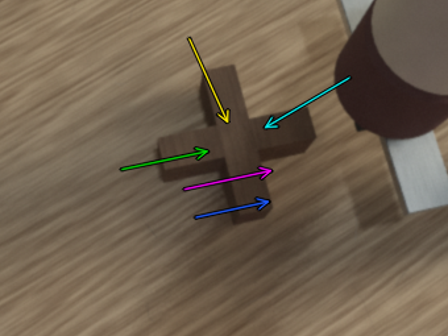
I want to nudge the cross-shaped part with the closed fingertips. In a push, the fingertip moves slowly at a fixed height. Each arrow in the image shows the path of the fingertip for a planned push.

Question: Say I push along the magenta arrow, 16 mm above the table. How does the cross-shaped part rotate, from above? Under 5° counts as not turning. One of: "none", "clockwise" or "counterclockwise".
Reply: counterclockwise
